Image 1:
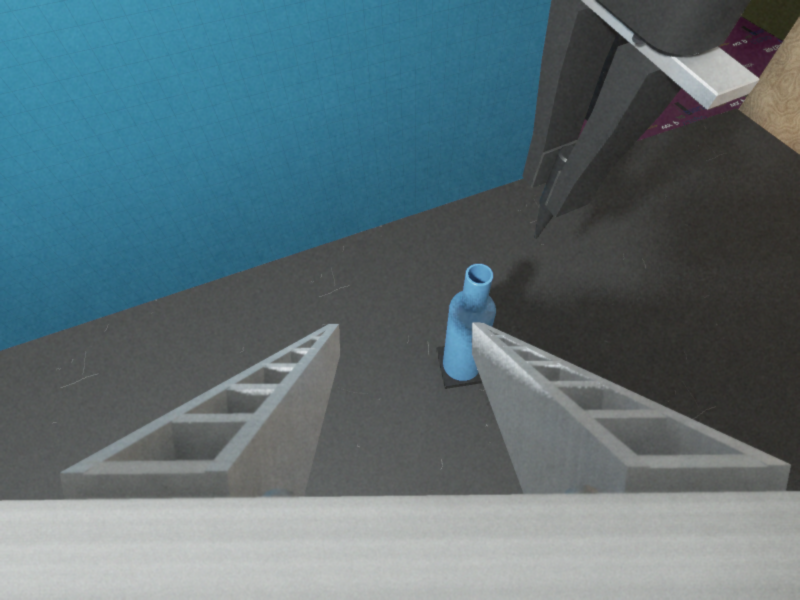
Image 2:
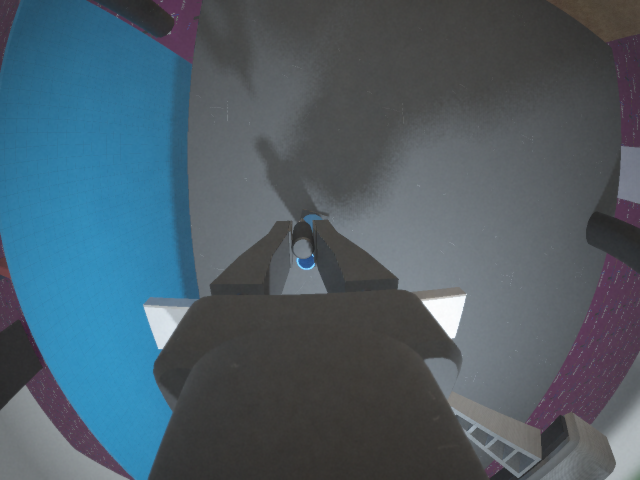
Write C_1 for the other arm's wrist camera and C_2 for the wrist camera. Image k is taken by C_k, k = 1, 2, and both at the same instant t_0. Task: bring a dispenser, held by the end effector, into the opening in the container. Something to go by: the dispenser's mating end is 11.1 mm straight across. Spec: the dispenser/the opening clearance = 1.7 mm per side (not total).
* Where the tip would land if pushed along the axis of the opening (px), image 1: (531, 250)
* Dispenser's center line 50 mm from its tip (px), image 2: (302, 238)
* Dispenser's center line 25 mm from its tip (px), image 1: (546, 211)
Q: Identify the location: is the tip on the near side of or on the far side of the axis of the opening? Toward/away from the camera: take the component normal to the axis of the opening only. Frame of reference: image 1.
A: Far side
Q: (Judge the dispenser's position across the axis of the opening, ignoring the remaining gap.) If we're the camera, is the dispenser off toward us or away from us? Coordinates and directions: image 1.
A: away from us
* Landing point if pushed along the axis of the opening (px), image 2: (303, 216)
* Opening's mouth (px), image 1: (479, 274)
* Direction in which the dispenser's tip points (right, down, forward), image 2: [-0.07, -0.29, 0.95]
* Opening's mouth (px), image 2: (306, 260)
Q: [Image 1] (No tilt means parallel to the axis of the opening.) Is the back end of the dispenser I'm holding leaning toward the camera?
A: Yes.
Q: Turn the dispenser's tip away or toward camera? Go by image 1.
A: toward
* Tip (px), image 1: (535, 237)
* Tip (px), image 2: (302, 219)
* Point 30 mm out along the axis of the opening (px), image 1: (485, 243)
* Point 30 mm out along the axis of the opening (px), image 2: (303, 274)
